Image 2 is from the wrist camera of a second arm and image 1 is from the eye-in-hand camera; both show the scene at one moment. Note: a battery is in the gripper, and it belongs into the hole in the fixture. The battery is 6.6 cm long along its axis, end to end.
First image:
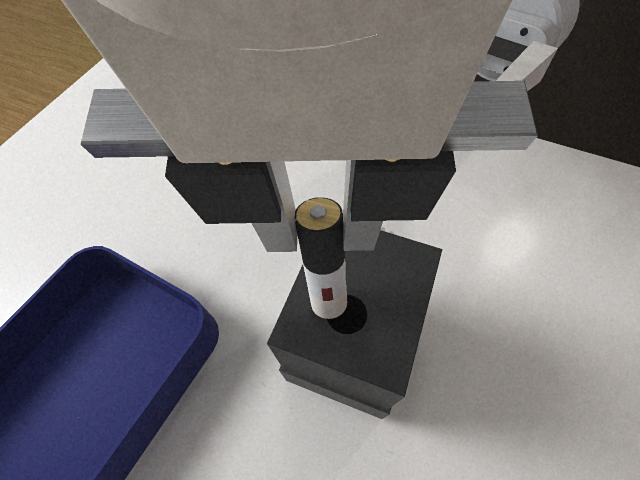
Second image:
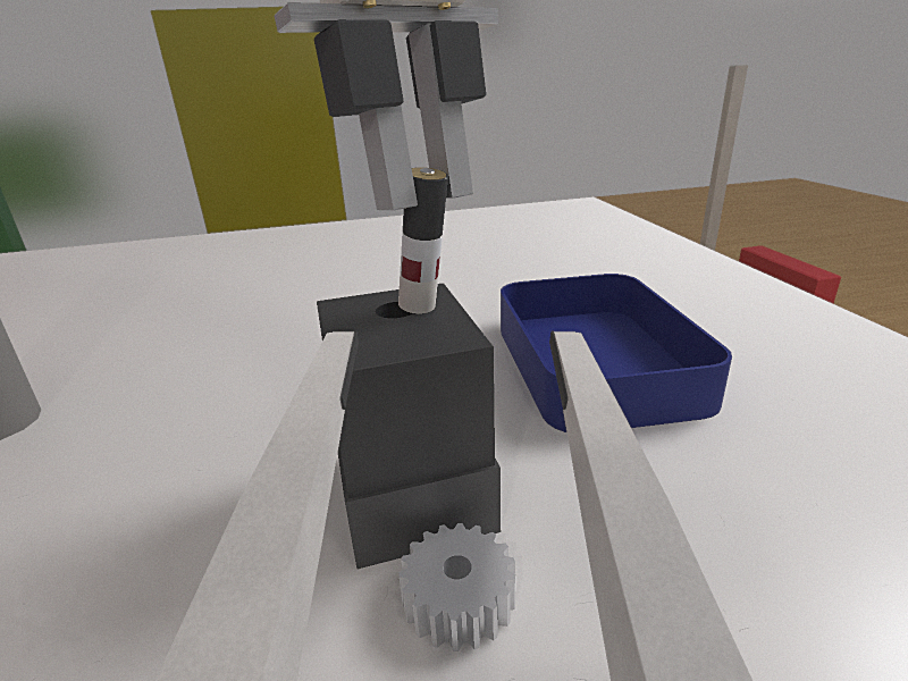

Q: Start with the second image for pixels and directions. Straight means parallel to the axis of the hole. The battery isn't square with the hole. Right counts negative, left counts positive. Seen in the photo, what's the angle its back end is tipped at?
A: -8°

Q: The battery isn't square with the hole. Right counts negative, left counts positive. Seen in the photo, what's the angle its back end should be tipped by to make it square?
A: 8°

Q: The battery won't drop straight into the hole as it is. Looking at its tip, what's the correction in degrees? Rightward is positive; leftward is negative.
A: +8°

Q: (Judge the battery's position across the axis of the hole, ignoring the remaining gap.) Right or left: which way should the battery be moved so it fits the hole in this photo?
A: left

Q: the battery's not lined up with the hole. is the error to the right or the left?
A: to the right

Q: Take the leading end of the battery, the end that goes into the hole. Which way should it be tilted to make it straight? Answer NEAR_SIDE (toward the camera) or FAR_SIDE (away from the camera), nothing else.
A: NEAR_SIDE

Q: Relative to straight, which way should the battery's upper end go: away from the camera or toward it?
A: Its upper end should go away from the camera.
